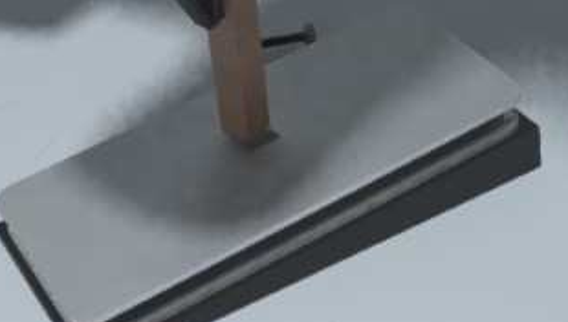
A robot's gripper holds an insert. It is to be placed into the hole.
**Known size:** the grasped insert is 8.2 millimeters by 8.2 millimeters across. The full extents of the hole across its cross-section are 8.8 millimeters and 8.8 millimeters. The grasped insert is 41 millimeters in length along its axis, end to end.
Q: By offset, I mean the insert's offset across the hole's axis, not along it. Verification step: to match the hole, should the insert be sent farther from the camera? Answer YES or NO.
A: NO
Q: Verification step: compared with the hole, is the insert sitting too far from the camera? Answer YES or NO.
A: YES
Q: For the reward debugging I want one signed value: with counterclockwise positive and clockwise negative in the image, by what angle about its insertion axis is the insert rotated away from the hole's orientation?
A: 21.6°
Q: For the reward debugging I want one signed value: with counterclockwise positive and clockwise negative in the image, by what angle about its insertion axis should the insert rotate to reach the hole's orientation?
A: -21.6°
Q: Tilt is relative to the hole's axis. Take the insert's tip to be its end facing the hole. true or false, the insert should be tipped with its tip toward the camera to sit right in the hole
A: false
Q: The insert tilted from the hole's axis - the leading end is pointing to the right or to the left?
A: left
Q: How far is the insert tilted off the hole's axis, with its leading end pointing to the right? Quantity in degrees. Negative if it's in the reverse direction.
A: -3.6
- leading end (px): (246, 128)
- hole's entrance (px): (255, 135)
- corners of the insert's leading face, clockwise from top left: (221, 131), (243, 116), (270, 125), (248, 141)
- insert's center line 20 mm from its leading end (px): (236, 51)
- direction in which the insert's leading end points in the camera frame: [0.07, 0.75, 0.66]
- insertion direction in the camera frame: [0.11, 0.64, 0.76]
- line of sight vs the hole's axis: 50.8 degrees
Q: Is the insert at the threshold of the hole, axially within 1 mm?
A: yes
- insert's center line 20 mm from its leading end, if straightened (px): (232, 58)
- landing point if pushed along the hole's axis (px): (246, 131)
